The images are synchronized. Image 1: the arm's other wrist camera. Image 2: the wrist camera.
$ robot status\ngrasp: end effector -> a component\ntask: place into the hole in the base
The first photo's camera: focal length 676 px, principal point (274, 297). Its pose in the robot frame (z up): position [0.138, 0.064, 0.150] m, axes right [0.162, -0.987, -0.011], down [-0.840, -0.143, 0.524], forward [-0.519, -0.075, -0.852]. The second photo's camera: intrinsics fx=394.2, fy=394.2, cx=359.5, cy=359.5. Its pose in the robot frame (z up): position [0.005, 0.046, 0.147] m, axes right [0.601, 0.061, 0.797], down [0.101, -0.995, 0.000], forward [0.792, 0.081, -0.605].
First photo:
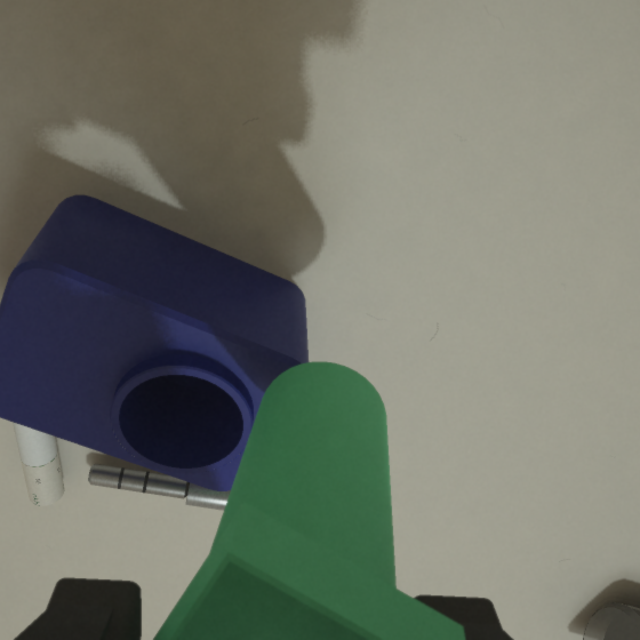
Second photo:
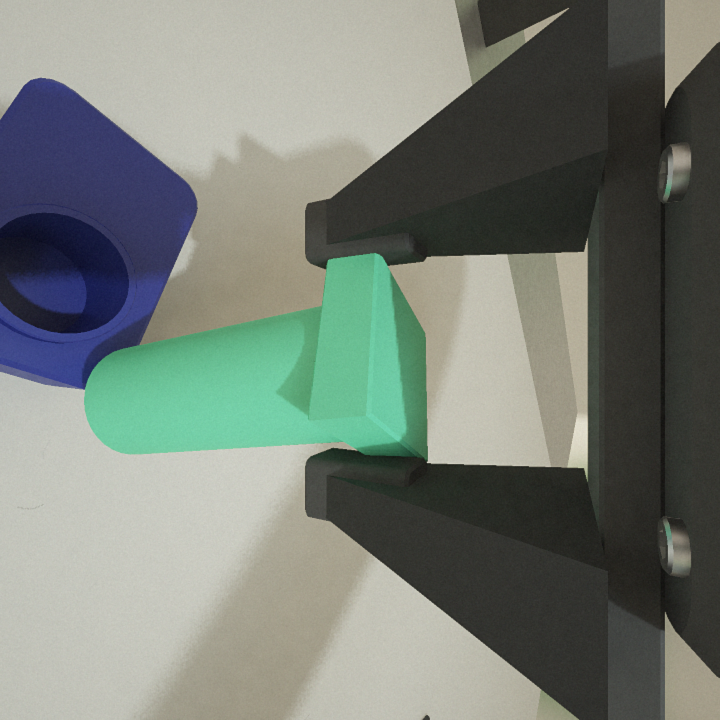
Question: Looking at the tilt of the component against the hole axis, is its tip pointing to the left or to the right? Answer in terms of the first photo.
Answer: Right
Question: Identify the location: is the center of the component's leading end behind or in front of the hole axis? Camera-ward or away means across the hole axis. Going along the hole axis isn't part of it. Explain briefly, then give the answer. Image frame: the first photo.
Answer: The first photo: tip at (322, 420), hole at (181, 423)
The second photo: tip at (139, 400), hole at (65, 274)
Let g be the gap along the axis, d the offset away from the first photo's camera, and s the offset to the right in the first photo
s ≈ 29.3 mm
In the first photo it looks -5.1 mm out along the axis: 0.68 g + 0.73 d - 0.1 s = -5.1
In the second photo it looks -2.1 mm out along the axis: 0.32 g - 0.8 d - 0.51 s = -2.1
Solving: g = 9.8 mm, d = -12.1 mm
=> In front
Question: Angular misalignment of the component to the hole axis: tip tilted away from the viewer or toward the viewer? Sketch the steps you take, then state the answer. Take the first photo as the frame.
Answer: If it were straight, the component would be seen about 42° from end-on
It's seen about 28° from end-on
Its rear end leans 42 - 28 = 14° toward the viewer, so its tip points away from the viewer
=> Away
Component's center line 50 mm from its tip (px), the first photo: (297, 600)
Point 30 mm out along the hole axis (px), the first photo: (160, 536)
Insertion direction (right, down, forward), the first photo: [0.01, -0.52, 0.85]
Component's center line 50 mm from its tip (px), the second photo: (321, 375)
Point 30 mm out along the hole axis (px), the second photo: (121, 253)
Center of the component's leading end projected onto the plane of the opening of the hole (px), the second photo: (121, 397)
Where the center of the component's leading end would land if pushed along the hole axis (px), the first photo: (319, 389)
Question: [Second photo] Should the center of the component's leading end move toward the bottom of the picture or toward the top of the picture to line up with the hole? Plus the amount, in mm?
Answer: Up, 30.7 mm
